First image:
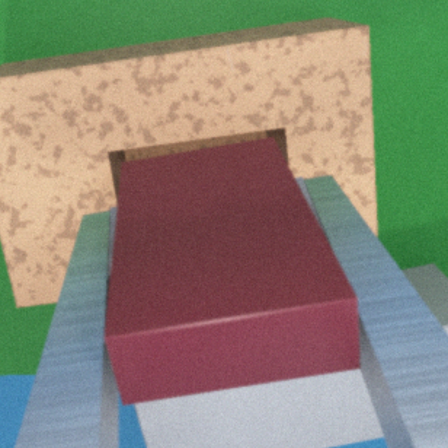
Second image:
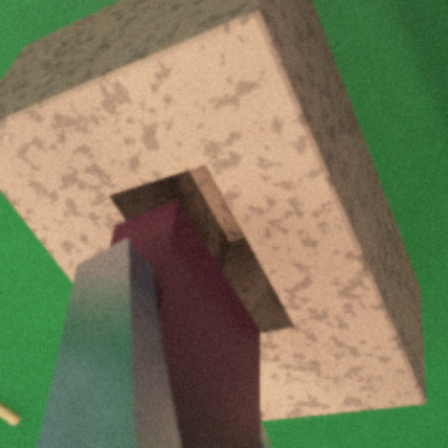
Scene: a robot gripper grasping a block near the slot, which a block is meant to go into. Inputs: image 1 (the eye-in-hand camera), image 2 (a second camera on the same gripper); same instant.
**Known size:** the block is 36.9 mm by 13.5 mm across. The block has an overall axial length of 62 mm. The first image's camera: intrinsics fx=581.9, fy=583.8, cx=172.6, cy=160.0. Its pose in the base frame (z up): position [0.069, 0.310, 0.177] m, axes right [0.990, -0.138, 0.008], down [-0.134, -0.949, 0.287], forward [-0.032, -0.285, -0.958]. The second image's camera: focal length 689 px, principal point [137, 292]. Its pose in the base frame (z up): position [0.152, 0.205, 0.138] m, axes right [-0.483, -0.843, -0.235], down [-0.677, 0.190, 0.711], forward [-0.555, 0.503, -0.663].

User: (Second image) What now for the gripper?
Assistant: Tilt the block's tail end 5.8° to the left and 5.1° away from the viewer, pivoting on its tip. Then push it straight in.

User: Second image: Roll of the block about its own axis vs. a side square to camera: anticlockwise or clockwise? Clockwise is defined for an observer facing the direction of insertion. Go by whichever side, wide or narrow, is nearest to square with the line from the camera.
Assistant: Anticlockwise
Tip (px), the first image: [201, 174]
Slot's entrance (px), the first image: [201, 179]
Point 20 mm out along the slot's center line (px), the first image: [206, 208]
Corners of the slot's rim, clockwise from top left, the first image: [107, 151], [285, 127], [292, 206], [121, 229]
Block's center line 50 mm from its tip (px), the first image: [225, 303]
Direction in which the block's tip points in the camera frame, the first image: [-0.04, -0.41, 0.91]
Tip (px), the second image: [191, 279]
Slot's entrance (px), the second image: [206, 264]
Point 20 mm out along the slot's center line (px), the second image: [187, 339]
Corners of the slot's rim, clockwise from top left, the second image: [108, 195], [205, 164], [295, 327], [206, 342]
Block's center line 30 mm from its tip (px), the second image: [179, 396]
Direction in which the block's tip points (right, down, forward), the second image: [0.13, -0.67, 0.73]
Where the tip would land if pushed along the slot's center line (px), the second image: [194, 267]
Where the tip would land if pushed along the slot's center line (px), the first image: [200, 169]
